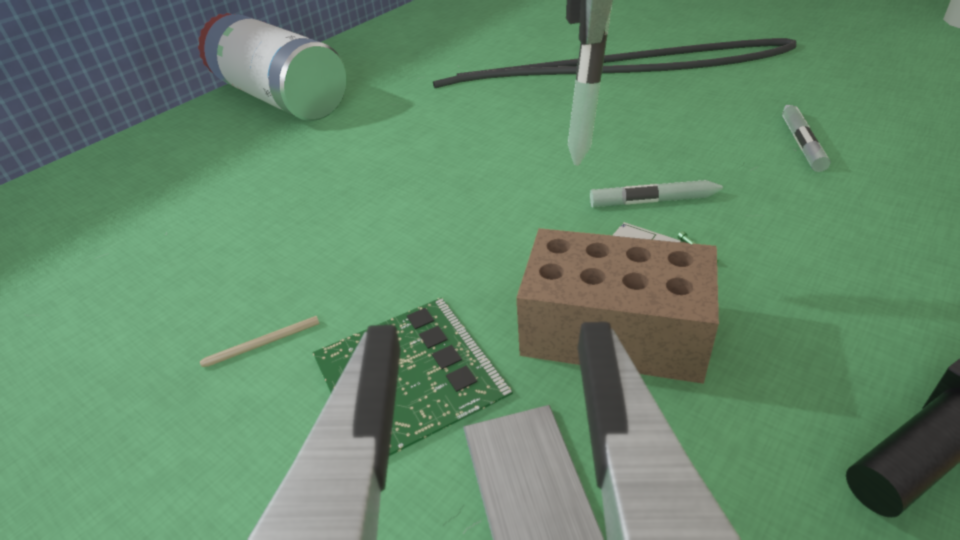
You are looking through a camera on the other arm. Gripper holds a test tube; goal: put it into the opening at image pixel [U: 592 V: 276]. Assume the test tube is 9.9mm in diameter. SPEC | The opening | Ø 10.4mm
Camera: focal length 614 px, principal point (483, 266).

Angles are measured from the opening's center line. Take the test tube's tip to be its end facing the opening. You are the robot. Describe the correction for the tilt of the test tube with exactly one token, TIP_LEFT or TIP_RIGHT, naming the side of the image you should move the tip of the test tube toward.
TIP_RIGHT
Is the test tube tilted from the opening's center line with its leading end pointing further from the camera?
no
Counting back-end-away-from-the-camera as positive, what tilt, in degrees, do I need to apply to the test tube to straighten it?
-8 degrees
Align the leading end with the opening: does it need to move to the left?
no
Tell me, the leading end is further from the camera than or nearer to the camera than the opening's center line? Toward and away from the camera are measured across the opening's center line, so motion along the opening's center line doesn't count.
further
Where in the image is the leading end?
(576, 164)
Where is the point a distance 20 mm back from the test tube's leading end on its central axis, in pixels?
(582, 119)
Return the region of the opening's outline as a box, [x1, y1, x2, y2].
[579, 267, 605, 284]
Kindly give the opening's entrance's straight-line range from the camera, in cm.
25.6 cm
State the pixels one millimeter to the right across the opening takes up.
2.5
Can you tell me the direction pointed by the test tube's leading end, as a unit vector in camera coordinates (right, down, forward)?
[-0.04, 0.83, 0.55]
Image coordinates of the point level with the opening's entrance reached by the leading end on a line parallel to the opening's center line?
(575, 216)
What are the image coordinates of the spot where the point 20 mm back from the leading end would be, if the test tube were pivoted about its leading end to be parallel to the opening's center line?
(577, 122)
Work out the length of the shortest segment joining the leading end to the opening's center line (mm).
42.2
